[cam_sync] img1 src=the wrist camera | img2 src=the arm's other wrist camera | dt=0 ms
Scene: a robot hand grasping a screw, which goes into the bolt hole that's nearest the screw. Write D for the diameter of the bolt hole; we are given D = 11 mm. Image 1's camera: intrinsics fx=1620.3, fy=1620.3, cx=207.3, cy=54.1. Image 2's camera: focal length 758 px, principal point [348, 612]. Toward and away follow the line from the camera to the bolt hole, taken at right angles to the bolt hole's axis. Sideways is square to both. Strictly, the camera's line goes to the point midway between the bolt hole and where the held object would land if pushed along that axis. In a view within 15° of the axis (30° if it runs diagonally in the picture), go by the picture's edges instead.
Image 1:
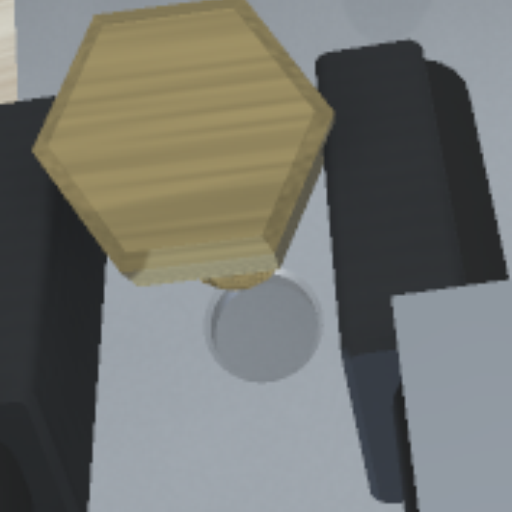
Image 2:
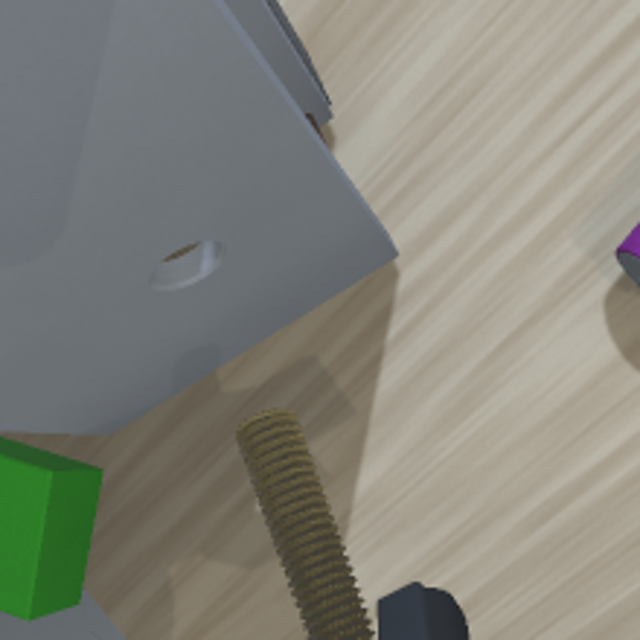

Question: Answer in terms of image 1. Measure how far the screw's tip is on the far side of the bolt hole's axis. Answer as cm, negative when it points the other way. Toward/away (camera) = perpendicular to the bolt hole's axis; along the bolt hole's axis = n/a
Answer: 0.1
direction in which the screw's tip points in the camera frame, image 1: [0.08, 0.23, 0.97]
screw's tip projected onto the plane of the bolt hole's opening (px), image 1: [265, 316]
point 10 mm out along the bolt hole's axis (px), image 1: [251, 293]
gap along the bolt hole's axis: 2.5 cm
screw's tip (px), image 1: [234, 236]
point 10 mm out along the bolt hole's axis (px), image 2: [220, 330]
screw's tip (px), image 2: [265, 424]
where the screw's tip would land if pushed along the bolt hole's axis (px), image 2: [188, 269]
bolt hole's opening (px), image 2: [188, 266]
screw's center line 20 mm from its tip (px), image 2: [310, 549]
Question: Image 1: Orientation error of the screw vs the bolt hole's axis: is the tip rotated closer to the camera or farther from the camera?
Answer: farther
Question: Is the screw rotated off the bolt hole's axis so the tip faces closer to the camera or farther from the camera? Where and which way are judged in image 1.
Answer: farther
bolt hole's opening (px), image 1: [263, 323]
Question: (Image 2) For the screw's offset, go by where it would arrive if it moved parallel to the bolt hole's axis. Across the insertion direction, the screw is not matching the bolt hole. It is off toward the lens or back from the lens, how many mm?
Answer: Back from the lens, 1 mm.
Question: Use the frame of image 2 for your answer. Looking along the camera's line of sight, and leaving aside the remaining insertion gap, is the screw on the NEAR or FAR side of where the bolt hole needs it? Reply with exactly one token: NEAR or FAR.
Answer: FAR
